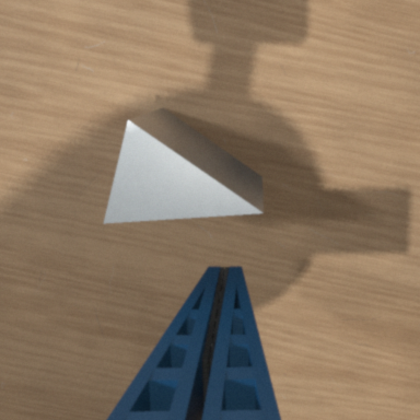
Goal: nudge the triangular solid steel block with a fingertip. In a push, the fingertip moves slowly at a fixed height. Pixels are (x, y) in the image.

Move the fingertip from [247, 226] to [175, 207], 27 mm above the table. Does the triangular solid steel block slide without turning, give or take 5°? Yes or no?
Yes
